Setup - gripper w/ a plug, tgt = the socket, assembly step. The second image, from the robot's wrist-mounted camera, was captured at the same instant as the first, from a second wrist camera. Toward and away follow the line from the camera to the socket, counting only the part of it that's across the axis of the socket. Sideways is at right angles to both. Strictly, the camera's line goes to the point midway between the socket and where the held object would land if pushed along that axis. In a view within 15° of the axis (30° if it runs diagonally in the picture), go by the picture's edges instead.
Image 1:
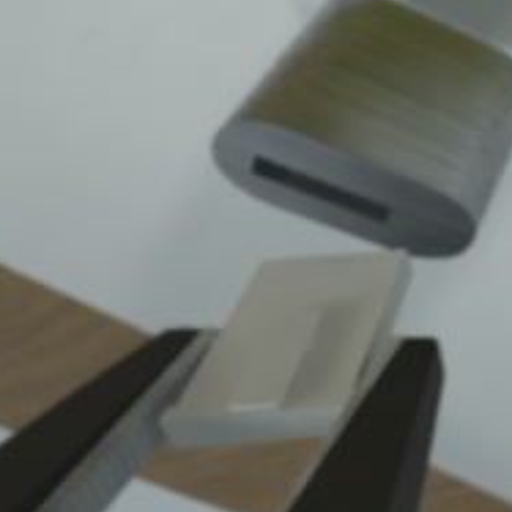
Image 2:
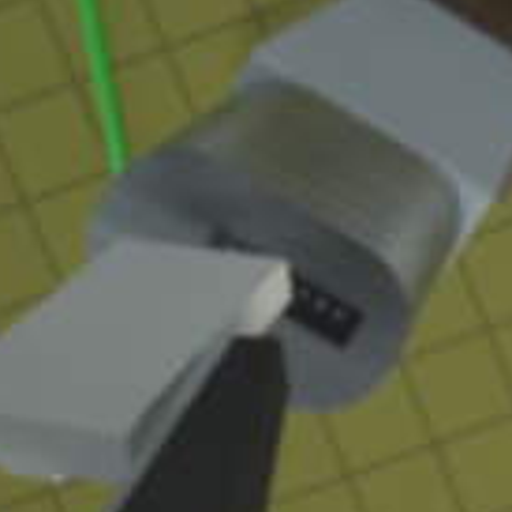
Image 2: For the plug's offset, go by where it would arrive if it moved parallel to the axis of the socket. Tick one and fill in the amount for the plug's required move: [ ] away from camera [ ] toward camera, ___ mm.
Away from camera, 1.7 mm
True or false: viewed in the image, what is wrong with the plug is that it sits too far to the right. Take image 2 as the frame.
False
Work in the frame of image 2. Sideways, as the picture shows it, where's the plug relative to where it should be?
Too far left
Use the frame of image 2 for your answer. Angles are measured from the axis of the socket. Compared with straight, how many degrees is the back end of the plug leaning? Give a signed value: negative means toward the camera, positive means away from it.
+16°
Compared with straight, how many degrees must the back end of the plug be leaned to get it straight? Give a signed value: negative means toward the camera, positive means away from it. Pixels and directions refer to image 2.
-16°
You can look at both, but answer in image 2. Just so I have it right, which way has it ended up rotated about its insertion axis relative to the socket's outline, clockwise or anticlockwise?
Anticlockwise
